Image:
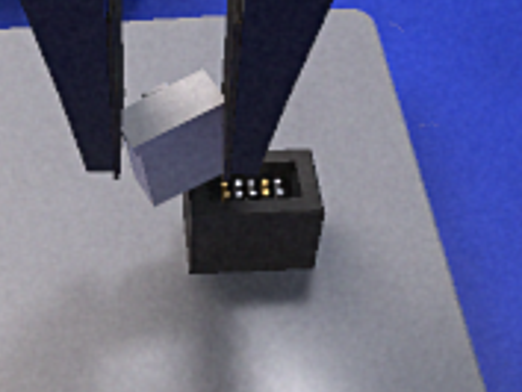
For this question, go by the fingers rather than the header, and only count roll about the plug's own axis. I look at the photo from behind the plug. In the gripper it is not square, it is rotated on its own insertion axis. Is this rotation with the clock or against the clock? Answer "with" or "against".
against
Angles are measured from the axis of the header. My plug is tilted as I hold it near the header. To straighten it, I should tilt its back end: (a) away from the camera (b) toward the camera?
a
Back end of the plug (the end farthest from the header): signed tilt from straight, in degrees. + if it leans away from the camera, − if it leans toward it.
-6°
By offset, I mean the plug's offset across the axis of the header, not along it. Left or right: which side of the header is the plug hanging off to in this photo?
left
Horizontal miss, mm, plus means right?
-10.4 mm
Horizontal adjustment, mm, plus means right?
10.4 mm
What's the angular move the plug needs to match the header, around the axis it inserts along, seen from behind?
23 degrees clockwise
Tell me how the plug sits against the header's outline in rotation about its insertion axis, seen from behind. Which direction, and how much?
Counterclockwise, 23 degrees
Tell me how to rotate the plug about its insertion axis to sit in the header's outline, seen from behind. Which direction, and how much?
Clockwise, 23 degrees
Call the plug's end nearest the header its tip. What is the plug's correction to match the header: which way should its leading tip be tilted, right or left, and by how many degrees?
Left, 8 degrees
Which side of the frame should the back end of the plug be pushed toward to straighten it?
Right
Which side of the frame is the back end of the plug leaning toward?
Left
